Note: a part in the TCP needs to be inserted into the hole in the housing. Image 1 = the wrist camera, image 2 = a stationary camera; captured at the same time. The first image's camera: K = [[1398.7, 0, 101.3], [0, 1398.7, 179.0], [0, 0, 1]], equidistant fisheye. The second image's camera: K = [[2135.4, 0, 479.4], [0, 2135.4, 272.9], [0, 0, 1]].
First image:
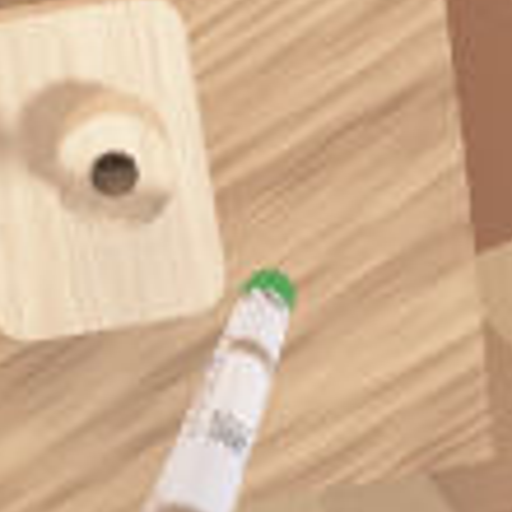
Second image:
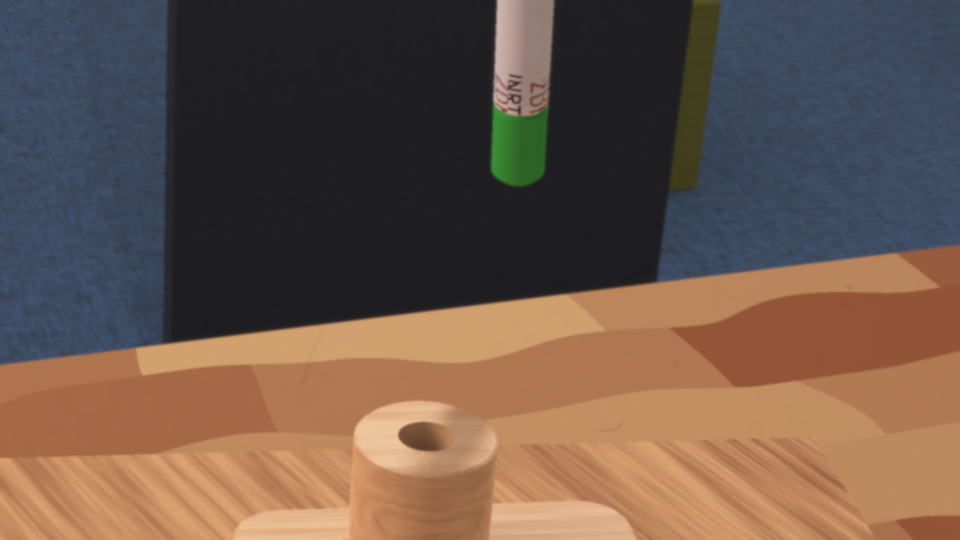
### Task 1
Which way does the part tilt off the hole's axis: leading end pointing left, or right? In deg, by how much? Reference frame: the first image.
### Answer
Right, 12°

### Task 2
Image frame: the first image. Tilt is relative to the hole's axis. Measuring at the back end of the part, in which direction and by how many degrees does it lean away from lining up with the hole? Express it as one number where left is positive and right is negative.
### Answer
+12°

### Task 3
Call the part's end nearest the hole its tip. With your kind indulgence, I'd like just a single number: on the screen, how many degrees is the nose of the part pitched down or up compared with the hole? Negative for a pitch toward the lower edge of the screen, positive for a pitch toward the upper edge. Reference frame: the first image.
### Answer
-3°

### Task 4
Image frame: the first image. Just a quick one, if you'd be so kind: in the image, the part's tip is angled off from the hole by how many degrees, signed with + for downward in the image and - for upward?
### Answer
+3°

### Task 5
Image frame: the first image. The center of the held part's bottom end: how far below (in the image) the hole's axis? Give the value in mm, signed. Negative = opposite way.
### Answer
11

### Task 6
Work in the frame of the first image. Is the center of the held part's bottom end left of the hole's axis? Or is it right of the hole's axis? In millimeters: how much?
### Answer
Right, 24 mm

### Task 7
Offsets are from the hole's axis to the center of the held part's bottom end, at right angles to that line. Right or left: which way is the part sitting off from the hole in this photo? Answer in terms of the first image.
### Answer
right

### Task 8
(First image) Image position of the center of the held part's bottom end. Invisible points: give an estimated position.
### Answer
(269, 292)

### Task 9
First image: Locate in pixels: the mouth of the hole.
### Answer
(114, 173)

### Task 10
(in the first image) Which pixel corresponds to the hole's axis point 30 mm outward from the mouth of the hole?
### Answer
(115, 216)

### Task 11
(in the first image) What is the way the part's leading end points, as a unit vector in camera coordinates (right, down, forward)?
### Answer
[0.21, -0.18, 0.96]

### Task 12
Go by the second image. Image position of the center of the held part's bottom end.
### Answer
(517, 174)

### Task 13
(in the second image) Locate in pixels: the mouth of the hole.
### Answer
(426, 436)

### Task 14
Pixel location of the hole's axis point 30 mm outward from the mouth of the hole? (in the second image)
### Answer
(440, 260)

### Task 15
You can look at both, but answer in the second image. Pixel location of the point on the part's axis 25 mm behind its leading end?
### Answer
(523, 37)

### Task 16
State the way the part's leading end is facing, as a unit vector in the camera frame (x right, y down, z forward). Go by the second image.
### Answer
[-0.03, 0.78, 0.62]

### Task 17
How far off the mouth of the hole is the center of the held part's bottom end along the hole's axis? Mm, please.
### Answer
34 mm

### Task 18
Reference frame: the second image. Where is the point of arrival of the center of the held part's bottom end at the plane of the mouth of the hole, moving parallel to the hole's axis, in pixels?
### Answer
(499, 363)

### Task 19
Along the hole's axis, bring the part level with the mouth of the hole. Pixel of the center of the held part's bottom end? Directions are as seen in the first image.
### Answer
(248, 235)

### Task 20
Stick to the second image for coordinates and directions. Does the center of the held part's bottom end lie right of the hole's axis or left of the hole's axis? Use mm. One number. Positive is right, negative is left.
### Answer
10

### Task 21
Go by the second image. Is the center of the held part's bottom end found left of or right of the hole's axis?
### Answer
Right
